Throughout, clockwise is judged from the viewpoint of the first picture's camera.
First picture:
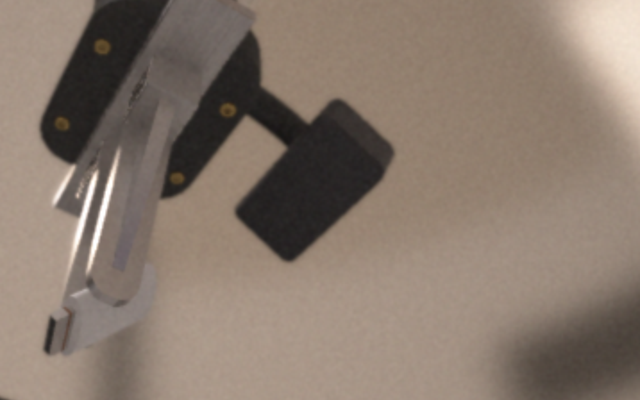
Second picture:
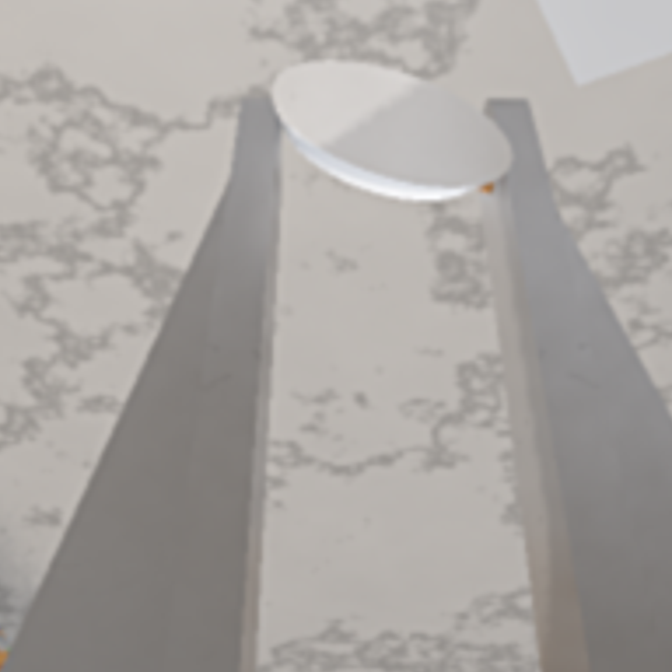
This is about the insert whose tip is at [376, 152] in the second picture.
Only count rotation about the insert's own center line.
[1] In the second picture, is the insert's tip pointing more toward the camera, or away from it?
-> away

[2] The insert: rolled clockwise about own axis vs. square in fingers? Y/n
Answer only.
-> no

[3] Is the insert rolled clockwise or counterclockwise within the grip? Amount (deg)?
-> 19° counterclockwise
